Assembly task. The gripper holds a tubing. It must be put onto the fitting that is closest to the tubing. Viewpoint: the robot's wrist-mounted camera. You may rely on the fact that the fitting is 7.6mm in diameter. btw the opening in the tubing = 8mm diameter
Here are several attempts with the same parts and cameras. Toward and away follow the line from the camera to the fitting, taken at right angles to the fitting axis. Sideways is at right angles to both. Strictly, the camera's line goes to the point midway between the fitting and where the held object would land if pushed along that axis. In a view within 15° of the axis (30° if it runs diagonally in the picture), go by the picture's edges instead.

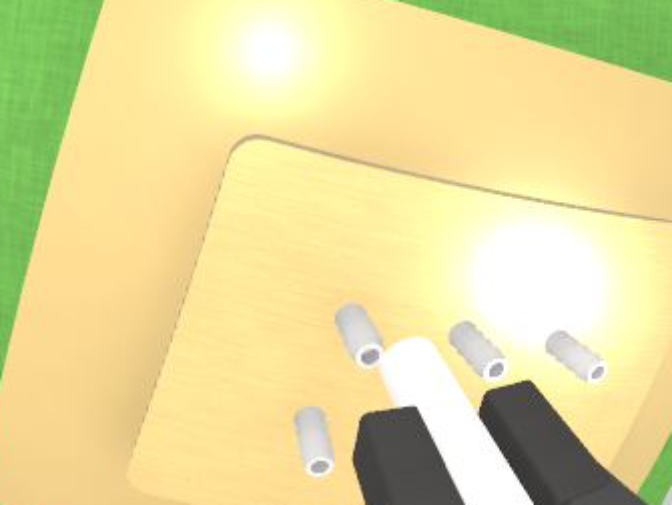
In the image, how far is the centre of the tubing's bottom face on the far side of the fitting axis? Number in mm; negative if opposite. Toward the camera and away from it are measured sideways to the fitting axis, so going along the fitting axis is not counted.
3
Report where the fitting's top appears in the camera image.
(370, 356)
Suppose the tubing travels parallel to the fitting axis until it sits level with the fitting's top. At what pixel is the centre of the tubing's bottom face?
(403, 353)

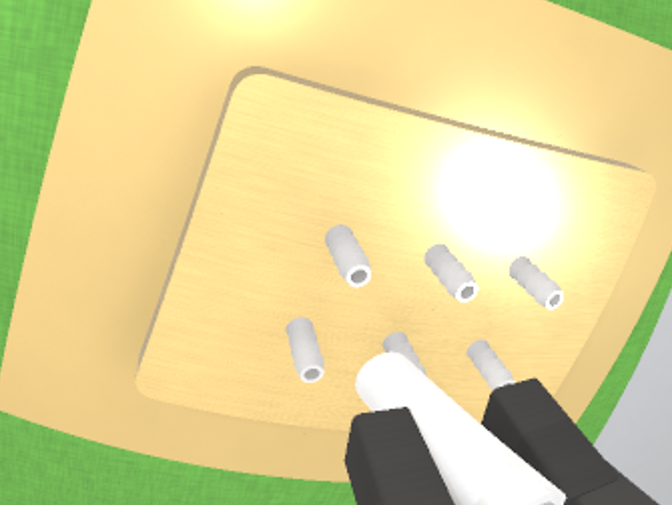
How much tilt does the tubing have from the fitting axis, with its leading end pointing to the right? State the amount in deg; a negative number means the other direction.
-11
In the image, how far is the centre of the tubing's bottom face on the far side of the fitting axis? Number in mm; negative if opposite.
9
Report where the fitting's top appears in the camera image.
(358, 276)
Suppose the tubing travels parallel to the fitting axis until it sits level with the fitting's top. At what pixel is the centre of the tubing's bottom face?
(354, 313)

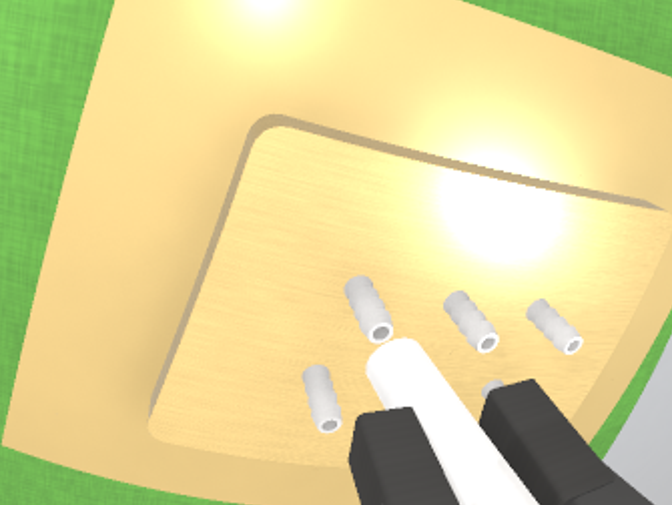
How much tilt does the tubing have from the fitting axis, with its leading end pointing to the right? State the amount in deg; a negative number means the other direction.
-4
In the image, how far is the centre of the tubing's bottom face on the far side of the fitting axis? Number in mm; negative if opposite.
-5
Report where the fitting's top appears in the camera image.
(380, 333)
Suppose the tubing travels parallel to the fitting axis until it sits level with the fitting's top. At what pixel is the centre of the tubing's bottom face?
(373, 319)

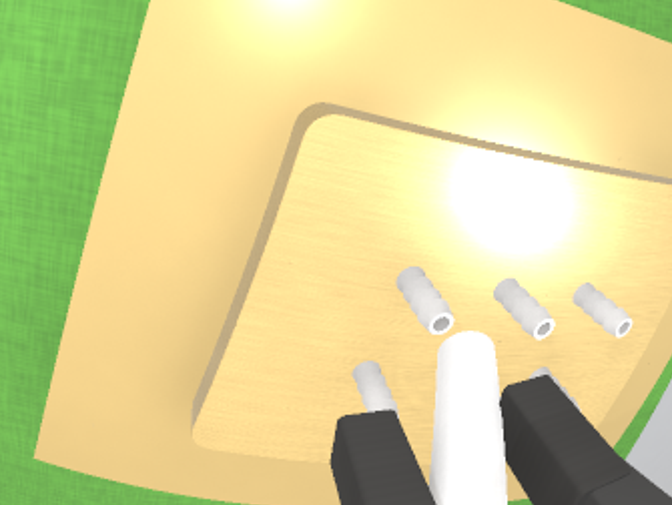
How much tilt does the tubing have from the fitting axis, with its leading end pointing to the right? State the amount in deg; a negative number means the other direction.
18
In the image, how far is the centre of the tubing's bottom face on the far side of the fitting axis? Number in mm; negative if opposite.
1
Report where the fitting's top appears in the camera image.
(441, 324)
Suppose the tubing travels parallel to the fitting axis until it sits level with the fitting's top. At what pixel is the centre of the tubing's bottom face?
(446, 324)

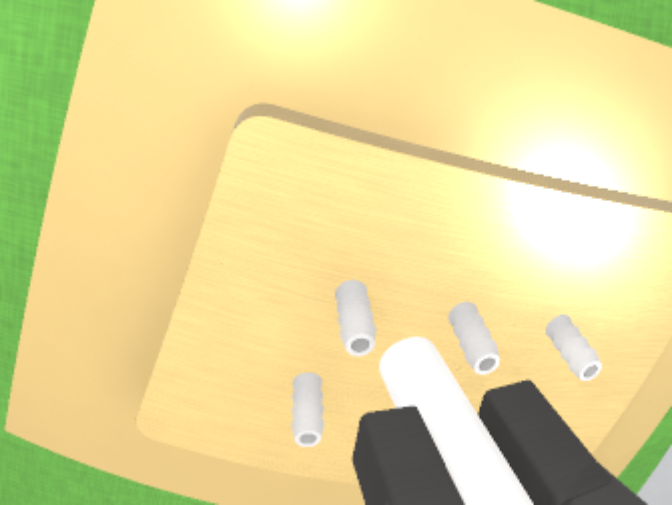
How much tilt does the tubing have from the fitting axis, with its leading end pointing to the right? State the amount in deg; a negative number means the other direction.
-8
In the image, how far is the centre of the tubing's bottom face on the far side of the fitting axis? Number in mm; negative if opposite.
3
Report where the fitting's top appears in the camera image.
(360, 345)
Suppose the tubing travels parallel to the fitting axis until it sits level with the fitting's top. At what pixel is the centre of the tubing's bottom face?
(403, 346)

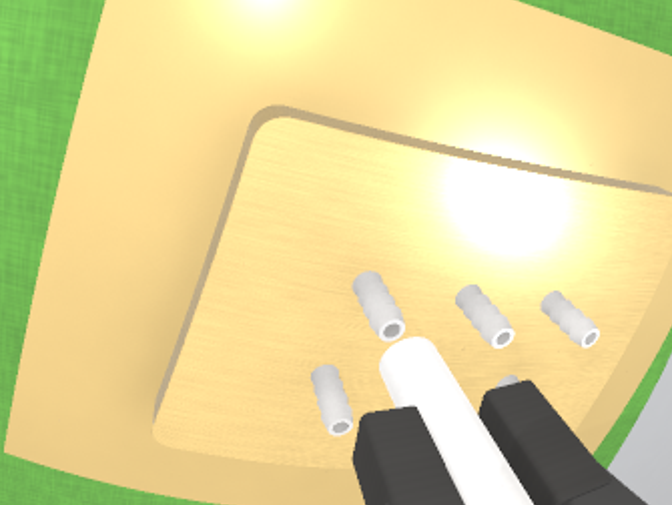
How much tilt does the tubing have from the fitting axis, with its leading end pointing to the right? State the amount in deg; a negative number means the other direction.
0
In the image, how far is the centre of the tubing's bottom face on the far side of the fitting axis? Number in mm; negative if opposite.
0
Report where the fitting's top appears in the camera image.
(392, 330)
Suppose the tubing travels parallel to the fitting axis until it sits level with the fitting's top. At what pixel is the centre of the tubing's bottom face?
(392, 330)
